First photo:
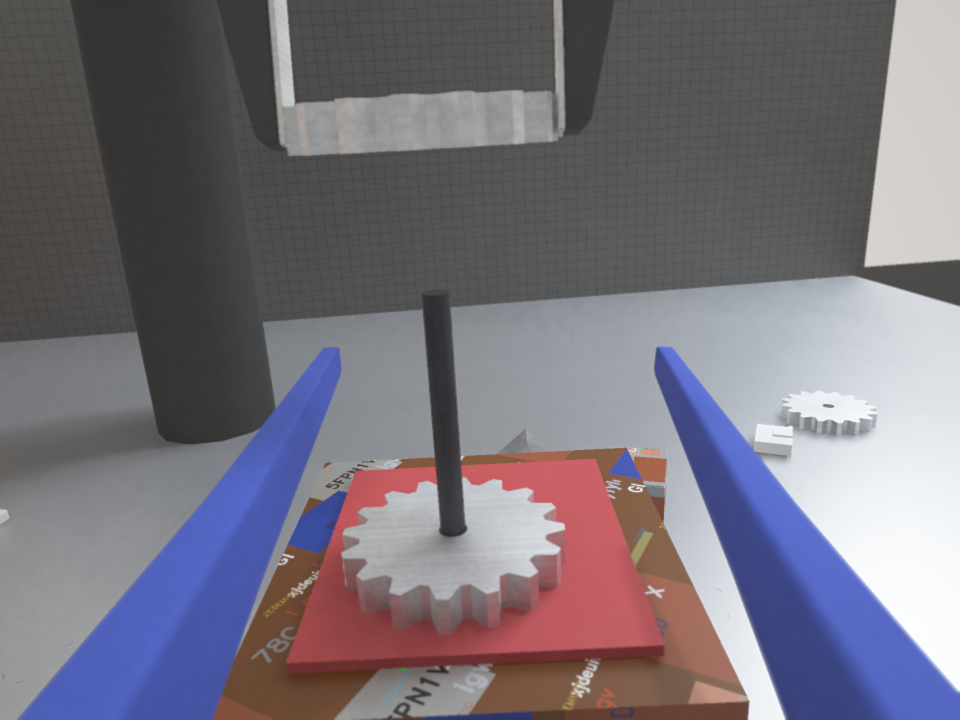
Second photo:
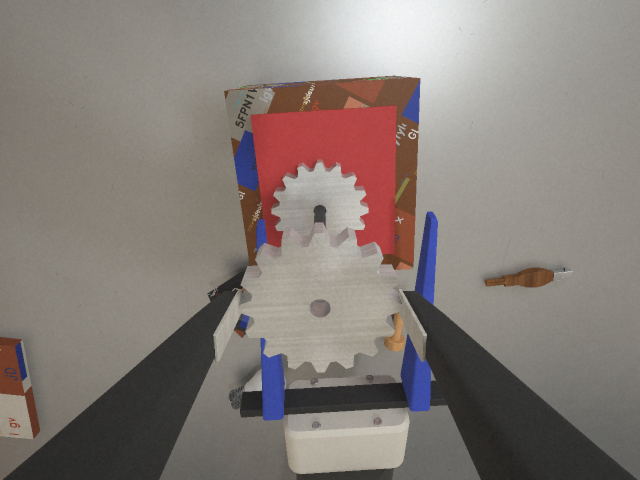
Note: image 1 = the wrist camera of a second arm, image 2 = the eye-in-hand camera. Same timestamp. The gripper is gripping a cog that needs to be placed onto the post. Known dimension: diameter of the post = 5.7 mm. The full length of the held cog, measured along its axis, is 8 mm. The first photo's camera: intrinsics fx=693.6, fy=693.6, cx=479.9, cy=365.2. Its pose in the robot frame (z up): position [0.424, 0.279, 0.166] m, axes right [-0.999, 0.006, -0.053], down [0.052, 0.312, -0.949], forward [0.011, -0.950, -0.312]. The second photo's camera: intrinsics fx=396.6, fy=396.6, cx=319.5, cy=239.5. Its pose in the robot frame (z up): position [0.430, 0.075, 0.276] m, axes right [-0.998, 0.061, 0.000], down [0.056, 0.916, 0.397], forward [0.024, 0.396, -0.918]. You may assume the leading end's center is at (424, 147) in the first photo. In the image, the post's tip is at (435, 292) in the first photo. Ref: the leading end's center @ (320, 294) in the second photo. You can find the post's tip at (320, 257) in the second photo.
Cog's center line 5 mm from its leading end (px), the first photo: (422, 119)
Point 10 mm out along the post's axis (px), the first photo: (431, 242)
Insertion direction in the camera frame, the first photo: [0.05, 0.95, 0.31]
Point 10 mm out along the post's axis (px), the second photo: (320, 269)
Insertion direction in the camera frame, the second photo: [0.00, -0.40, 0.92]
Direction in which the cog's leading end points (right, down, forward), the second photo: [0.00, -0.40, 0.92]
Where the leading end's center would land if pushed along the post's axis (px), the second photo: (320, 257)
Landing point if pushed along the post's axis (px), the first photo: (435, 292)
